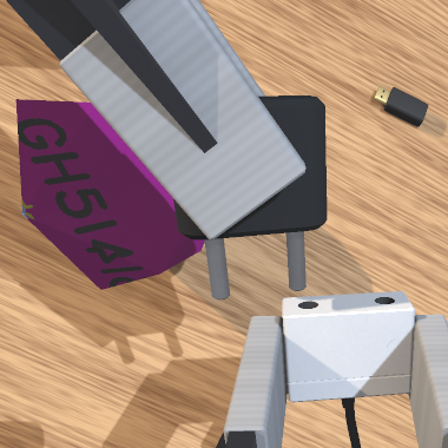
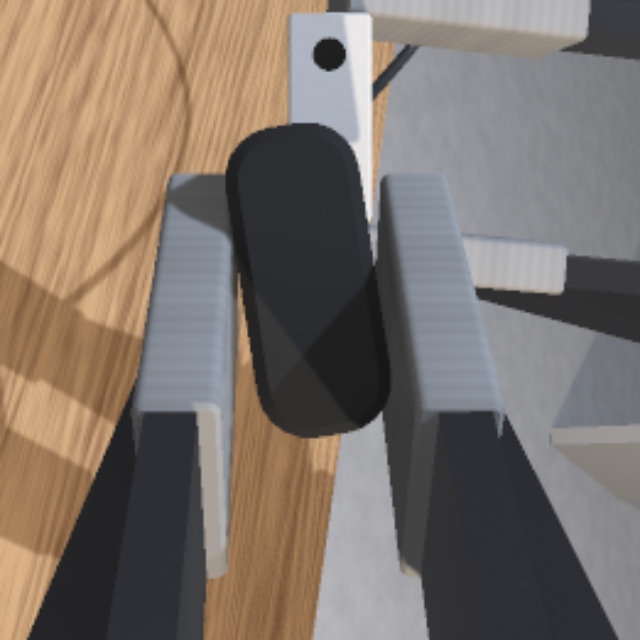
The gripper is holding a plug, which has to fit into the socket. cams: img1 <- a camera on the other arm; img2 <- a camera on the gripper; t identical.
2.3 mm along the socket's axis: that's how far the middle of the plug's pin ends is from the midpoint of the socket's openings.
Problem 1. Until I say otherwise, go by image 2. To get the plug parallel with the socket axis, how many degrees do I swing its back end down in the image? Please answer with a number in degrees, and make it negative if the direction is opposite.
0

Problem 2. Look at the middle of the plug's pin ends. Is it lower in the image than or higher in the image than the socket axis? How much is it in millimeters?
Lower, 21.1 mm

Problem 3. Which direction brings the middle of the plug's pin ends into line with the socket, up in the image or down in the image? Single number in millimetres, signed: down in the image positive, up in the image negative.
-21.1

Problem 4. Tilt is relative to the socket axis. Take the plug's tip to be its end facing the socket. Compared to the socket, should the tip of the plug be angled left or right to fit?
Right.

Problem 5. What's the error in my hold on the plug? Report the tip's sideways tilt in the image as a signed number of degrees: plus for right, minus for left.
-4°

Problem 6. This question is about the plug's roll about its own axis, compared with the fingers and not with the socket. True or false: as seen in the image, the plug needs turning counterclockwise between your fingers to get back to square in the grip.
False

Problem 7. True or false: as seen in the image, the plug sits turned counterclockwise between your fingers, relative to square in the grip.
True

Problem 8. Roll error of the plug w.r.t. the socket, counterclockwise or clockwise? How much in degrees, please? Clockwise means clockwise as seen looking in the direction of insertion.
Counterclockwise, 9°

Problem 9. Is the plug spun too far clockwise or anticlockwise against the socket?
anticlockwise
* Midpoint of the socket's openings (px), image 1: (346,302)
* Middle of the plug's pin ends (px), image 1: (260,292)
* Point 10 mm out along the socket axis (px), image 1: (346,264)
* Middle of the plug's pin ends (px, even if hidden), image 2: (299,258)
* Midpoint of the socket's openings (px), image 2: (329,117)
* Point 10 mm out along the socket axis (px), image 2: (328,112)
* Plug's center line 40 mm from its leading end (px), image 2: (307,278)
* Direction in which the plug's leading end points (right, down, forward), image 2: [0.00, 0.01, 1.00]
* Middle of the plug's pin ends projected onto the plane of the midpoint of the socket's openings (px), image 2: (300,257)
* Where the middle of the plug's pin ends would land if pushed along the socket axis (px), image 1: (260,301)

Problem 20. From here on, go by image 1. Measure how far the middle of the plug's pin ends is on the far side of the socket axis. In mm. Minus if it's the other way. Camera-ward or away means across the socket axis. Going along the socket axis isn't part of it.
3.9

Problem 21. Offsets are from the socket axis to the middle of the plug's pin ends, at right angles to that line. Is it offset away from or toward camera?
Away
